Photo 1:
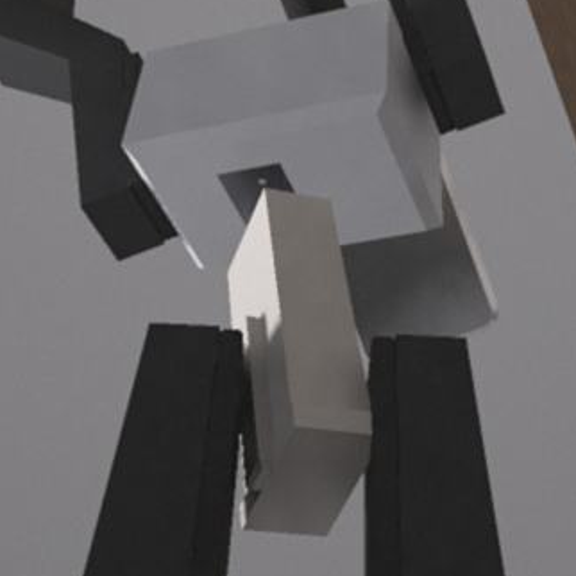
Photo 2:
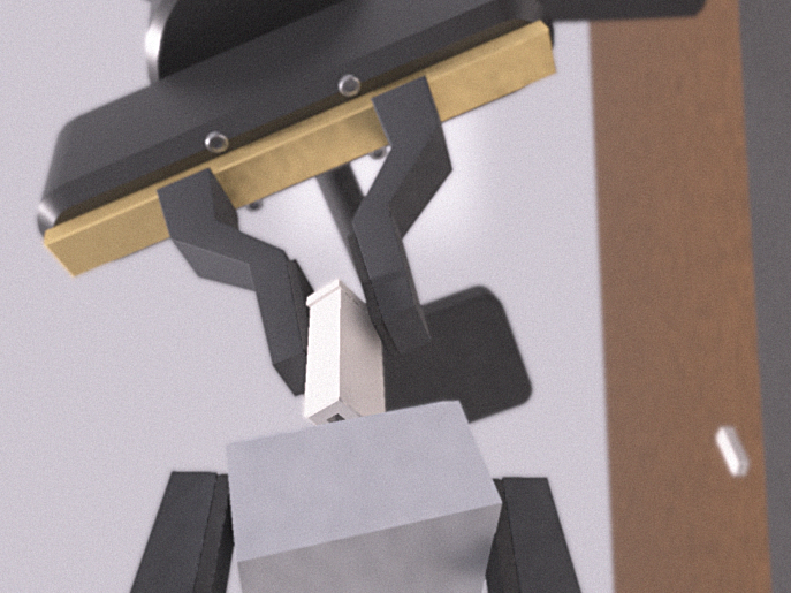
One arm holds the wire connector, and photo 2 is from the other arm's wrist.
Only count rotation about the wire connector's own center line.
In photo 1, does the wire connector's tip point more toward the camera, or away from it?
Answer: away
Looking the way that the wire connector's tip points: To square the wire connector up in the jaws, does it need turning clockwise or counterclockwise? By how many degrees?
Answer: counterclockwise, 18 deg
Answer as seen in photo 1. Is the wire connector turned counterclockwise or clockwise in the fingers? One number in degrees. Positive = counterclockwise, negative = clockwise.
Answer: -18
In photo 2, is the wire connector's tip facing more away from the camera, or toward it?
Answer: toward
